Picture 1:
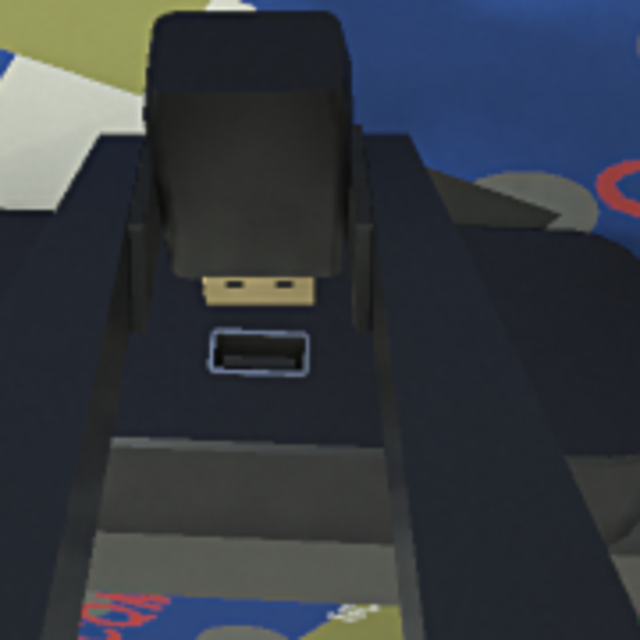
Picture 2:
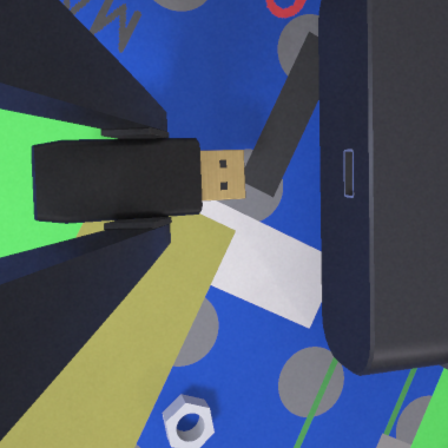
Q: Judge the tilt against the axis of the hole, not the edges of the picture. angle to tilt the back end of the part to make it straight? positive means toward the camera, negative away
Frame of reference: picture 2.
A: -7°
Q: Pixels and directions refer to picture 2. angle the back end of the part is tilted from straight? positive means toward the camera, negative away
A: +7°
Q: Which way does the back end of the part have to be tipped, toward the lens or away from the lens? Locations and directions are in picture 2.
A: Away from the lens
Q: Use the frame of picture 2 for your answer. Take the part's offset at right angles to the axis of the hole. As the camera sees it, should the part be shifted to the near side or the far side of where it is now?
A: the far side
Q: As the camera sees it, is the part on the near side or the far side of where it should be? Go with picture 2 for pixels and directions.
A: the near side
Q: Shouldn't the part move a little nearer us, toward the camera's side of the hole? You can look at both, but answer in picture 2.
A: No
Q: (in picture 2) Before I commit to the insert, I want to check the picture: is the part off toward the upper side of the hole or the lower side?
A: It's off toward the upper side in the picture.
